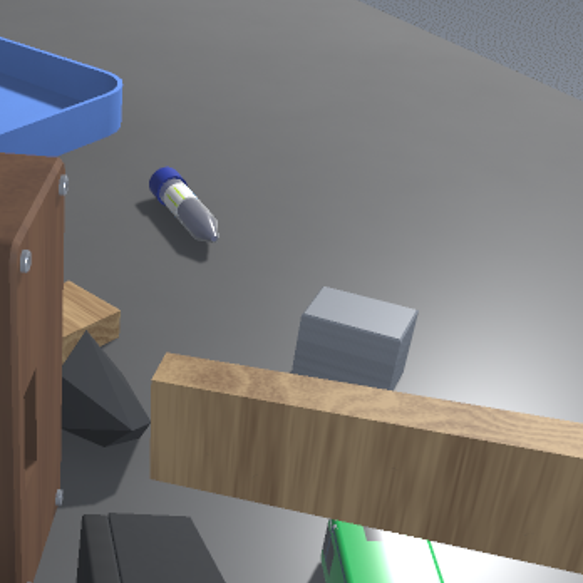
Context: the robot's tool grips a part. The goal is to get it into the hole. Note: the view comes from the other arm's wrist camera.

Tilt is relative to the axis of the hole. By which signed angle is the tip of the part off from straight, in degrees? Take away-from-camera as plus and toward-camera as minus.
+9°

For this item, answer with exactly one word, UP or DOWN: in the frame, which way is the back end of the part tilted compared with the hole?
DOWN

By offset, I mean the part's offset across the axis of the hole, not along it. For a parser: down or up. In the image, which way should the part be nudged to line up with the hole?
down

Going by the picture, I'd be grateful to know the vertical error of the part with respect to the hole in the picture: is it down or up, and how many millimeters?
Up, 6.9 mm

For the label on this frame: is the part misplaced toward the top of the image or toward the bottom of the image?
Top
